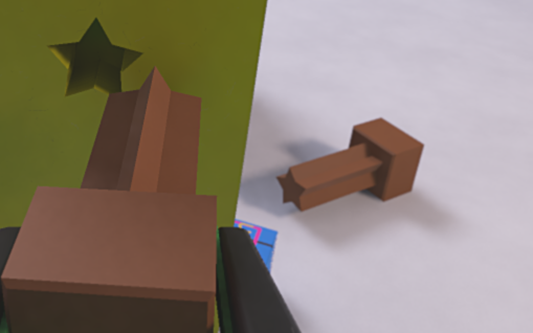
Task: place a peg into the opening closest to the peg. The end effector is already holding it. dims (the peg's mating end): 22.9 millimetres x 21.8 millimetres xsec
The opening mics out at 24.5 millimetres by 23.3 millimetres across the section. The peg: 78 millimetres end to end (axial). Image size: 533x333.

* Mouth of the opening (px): [94, 63]
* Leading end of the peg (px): [155, 108]
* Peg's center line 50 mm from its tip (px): [131, 243]
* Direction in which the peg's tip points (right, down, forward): [0.09, -0.43, 0.90]
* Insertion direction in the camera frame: [0.03, -0.43, 0.90]
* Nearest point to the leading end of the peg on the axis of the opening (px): [91, 77]
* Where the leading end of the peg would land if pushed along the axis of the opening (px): [156, 94]
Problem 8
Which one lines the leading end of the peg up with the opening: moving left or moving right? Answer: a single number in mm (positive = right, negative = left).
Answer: -16.7
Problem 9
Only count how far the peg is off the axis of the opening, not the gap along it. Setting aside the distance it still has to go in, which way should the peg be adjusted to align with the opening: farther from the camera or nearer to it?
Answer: Nearer
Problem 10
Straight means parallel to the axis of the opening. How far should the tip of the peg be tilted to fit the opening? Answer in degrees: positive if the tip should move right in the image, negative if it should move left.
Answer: -3°
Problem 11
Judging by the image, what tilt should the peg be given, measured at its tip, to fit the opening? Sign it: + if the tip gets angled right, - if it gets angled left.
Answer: -3°
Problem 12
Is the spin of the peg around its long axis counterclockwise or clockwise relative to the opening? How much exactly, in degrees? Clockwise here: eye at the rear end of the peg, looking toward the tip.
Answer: Counterclockwise, 4°
